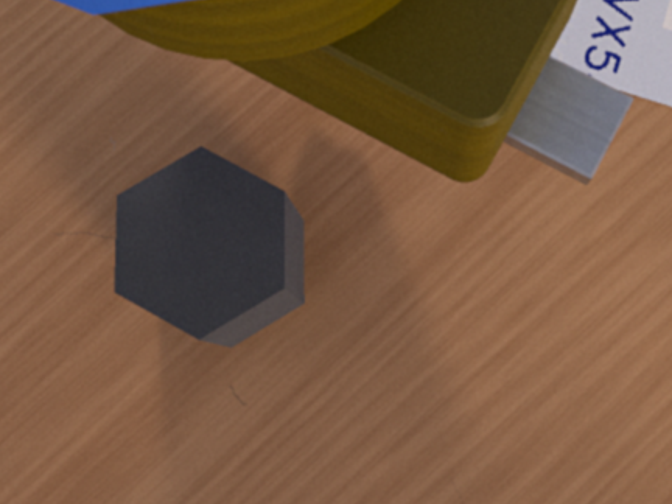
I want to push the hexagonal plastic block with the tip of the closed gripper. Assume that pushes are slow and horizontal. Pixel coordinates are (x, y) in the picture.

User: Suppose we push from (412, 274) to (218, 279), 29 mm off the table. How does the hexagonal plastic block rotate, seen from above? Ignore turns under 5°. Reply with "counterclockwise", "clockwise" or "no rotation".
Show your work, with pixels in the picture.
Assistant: In the picture, it goes mostly left.
The center of mass is at (217, 253). Projected to the push's height, it's at (207, 246).
The push's line passes below the center of mass.
Pushing left, below the center of mass, turns it clockwise.
Answer: clockwise
